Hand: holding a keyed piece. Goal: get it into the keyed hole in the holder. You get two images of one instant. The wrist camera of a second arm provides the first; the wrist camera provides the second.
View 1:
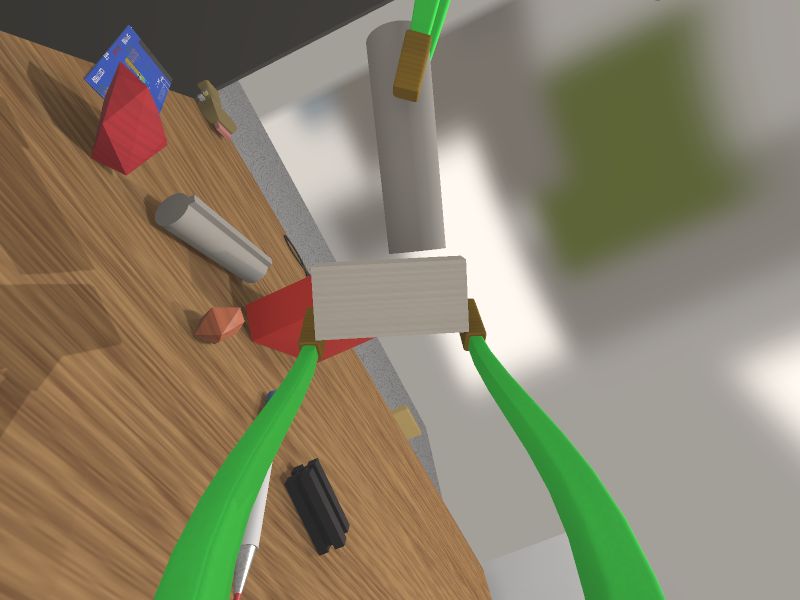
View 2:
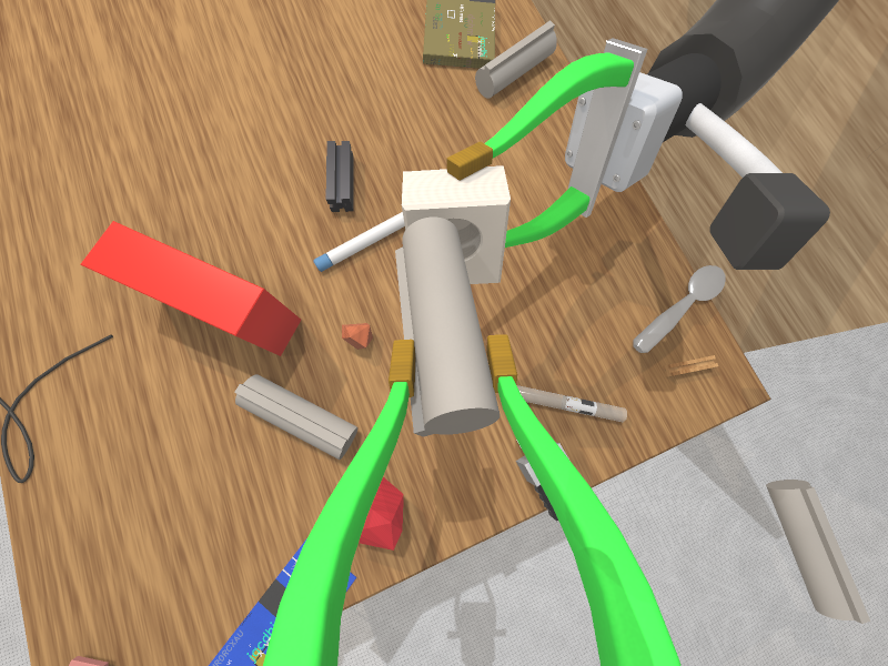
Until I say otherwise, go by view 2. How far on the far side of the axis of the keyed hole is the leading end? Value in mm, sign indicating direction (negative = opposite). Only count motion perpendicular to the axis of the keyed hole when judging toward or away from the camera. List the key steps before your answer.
View 2: leading end at (430, 239), keyed hole at (453, 242)
View 1: leading end at (417, 250), keyed hole at (401, 262)
Let g be the gap along the axis, d the offset away from view 2's camera, and s the offset to the right in view 2
s ≈ -10.9 mm
In view 2 it looks -2.2 mm out along the axis: 0.67 g + 0.74 d + 0.03 s = -2.2
In view 1 it looks 5.1 mm out along the axis: 1.0 g + 0.06 s = 5.1
Solving: g = 5.8 mm, d = -7.7 mm
Final answer: -7.7
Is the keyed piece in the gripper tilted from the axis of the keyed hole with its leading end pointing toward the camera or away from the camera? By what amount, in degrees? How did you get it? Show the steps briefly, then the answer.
If it were straight, the keyed piece would be seen about 41° from end-on
It's seen about 45° from end-on
Its back end leans 45 - 41 = 4° away from the camera, so its leading end points toward the camera
Final answer: toward, 4 degrees
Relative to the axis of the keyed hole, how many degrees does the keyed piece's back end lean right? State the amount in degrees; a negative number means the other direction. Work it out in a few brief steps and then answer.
Leading end at (430, 239)
50 mm back along its center line: (446, 329)
If it were straight, that would be at (432, 326)
The difference has a component of 13.7 px right
At about 2.54 px/mm, that's 13.7 / 2.54 = 5.4 mm
Its back end leans asin(5.4 / 50) = 6° that way, so its leading end points left
Final answer: 6
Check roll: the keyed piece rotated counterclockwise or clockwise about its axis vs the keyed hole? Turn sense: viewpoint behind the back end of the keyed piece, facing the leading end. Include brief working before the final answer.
Across its leading end, its midline runs from (402, 253) to (460, 225)
Matched to the keyed hole, that would run from (398, 243) to (463, 235)
So it's rolled about 25° counterclockwise
Final answer: counterclockwise
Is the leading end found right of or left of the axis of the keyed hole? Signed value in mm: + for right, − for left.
-10.9
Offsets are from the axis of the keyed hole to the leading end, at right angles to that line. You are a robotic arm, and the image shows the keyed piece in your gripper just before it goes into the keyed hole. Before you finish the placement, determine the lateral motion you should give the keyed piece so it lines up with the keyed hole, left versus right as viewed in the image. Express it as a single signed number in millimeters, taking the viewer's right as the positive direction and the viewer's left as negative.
+10.9 mm
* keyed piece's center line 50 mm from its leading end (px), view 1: (406, 136)
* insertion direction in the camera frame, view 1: [0.05, 1.00, 0.05]
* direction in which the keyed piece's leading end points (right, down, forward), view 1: [0.10, 0.98, 0.16]
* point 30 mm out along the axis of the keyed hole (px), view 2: (456, 288)
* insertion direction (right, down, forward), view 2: [-0.03, -0.83, 0.56]
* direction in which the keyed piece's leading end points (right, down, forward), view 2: [-0.14, -0.85, 0.51]
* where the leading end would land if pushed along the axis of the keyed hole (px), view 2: (430, 231)
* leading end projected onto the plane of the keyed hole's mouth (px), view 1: (417, 263)
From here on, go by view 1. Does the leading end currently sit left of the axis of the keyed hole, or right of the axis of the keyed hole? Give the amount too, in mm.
right, 7.2 mm
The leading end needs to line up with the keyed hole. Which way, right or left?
left
